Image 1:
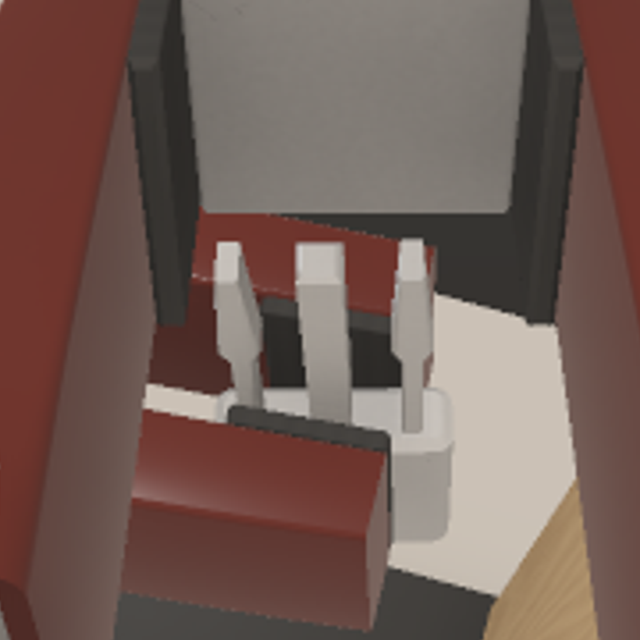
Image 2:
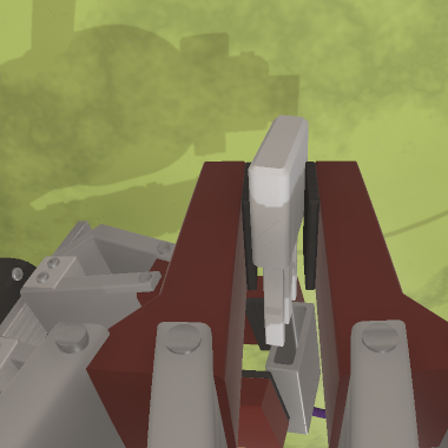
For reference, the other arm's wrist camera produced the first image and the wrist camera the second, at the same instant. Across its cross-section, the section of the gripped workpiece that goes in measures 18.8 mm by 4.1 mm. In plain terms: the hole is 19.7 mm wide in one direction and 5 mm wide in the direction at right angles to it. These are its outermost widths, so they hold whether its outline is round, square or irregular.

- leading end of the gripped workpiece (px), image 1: (319, 260)
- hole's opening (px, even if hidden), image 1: (355, 176)
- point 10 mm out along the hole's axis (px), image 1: (355, 262)
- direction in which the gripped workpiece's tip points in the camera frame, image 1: [-0.03, -0.64, -0.77]
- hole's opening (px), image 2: (290, 333)
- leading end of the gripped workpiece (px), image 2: (281, 318)
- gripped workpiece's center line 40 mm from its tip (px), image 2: (281, 174)
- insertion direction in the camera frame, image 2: [0.09, 0.80, 0.59]
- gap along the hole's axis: 9.1 mm
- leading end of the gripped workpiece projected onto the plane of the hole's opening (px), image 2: (285, 342)
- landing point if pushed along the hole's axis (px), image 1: (317, 183)
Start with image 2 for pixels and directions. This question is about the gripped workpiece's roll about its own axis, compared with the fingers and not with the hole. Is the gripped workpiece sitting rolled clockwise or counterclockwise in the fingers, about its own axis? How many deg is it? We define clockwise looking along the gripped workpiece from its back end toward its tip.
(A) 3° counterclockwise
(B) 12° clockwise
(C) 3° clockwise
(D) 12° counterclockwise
B
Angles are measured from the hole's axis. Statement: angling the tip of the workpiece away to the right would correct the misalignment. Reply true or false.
true
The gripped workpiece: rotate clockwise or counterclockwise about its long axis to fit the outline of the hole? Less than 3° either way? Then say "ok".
ok
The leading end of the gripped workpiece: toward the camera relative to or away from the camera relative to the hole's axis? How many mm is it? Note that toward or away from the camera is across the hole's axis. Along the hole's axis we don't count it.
toward, 2.5 mm
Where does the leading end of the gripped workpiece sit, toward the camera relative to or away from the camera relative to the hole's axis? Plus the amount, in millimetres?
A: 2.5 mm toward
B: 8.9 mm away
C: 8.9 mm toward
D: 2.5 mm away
A
